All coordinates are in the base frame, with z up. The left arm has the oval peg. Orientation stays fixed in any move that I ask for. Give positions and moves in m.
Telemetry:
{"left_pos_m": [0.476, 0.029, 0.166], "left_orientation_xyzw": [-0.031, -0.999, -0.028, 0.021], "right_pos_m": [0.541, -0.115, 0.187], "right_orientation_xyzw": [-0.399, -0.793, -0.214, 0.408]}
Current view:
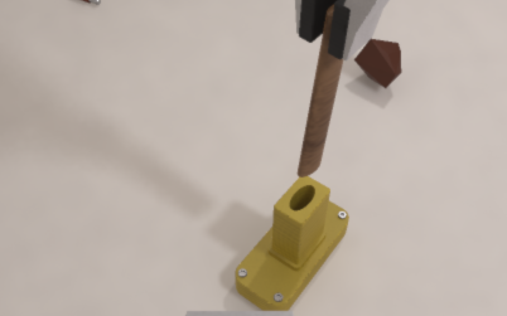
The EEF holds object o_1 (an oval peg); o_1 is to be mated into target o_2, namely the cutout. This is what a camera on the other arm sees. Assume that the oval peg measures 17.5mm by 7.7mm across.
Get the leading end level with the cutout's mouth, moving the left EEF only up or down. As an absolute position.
[0.476, 0.029, 0.140]
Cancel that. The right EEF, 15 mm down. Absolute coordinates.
[0.541, -0.115, 0.172]
